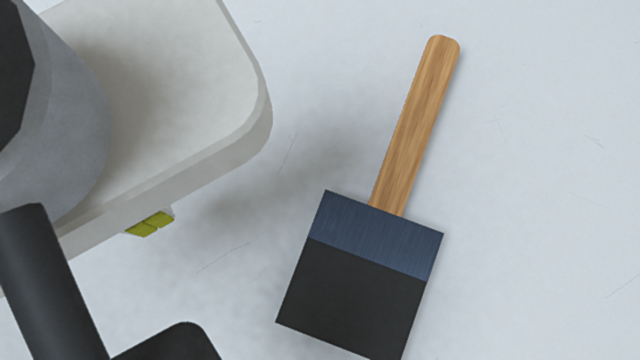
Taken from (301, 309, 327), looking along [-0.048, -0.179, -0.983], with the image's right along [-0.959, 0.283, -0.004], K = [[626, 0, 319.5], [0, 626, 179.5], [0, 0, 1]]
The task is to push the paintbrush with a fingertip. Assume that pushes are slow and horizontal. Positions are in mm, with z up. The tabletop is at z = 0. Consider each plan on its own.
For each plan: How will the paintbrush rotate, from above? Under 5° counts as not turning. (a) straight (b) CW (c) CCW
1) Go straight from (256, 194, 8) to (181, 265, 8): b
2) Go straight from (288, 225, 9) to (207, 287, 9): b
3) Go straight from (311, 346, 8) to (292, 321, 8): a
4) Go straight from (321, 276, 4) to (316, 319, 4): c
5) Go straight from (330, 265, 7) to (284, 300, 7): c
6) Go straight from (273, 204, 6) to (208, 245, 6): b
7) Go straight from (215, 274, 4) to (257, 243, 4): c
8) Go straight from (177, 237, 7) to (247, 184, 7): c
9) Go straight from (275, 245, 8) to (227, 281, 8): b
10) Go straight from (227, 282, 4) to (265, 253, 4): c
